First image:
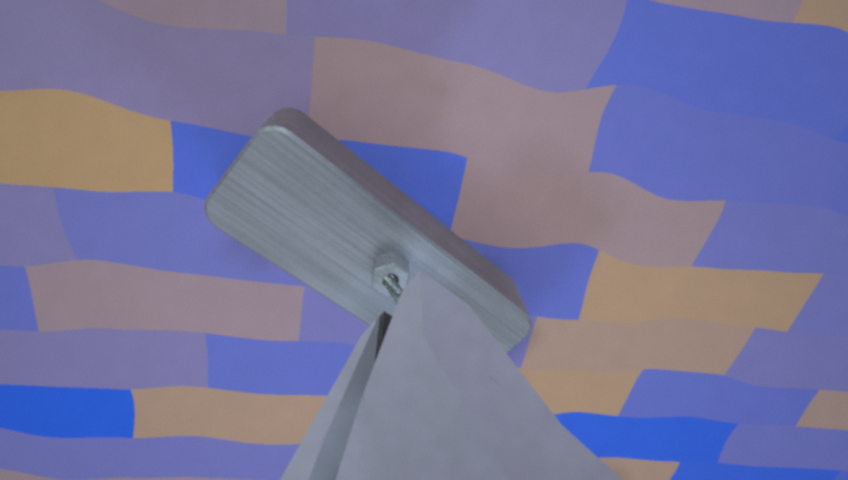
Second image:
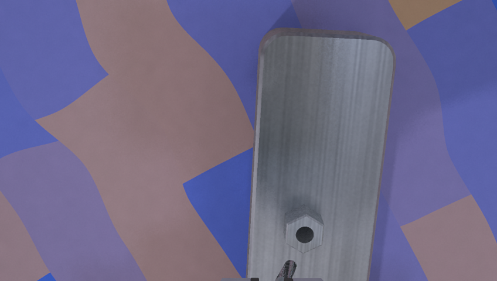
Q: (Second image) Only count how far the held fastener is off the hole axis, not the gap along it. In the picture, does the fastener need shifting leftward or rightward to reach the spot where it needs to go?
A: It needs shifting rightward.

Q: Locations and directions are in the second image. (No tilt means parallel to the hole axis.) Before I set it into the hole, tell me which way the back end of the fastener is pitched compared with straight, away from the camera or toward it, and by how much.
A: Toward the camera by 15°

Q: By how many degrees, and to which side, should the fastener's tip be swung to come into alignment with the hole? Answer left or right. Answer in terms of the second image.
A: 11 degrees, left

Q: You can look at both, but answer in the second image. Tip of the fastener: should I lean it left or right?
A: Left.

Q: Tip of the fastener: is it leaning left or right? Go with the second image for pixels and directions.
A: Right.

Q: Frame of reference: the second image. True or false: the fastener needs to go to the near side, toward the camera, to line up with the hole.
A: True

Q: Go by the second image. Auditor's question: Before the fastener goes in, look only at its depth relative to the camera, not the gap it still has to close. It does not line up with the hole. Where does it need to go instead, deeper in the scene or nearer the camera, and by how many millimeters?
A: Nearer the camera, 3.1 mm

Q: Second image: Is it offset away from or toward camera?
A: Away
